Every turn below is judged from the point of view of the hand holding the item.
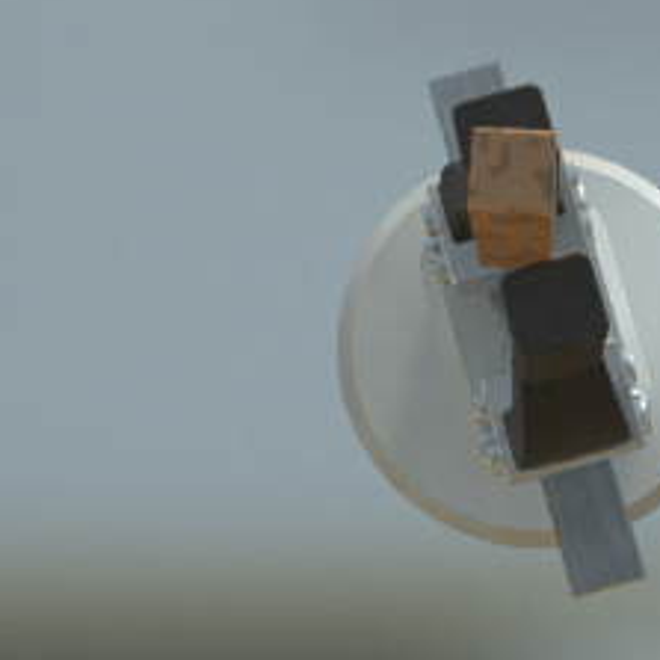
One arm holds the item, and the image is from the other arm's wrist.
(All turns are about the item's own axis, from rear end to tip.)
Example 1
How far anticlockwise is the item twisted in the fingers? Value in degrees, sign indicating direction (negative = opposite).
19
